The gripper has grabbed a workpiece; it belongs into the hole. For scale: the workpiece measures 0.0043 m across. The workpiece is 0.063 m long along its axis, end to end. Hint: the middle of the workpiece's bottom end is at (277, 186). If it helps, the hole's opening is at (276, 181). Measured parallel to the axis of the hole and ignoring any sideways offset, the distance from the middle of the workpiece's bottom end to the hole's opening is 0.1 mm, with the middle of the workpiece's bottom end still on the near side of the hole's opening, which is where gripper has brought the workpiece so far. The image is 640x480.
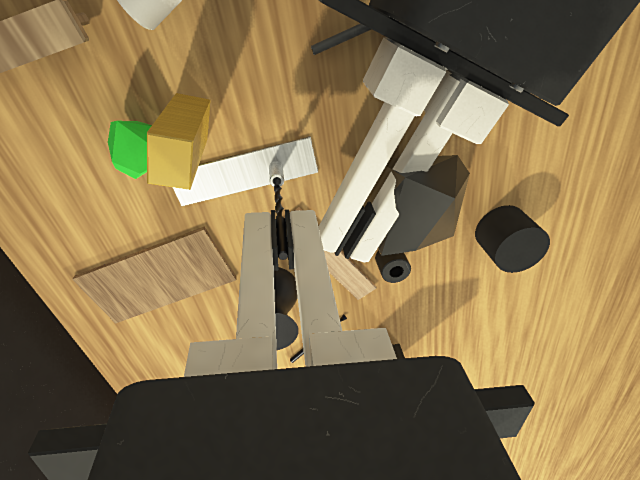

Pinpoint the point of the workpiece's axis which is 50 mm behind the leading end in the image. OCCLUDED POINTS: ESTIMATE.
(281, 238)
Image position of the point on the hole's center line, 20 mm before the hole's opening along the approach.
(278, 198)
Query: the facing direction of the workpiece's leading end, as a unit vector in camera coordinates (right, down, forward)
[-0.11, -0.56, 0.82]
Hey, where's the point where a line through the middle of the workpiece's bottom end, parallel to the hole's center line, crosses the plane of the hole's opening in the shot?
(277, 186)
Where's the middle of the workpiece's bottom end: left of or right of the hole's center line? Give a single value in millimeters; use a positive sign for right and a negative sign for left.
0
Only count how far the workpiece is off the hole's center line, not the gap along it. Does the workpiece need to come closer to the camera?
Yes.
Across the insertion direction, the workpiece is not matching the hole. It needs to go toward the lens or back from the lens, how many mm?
Toward the lens, 3 mm.
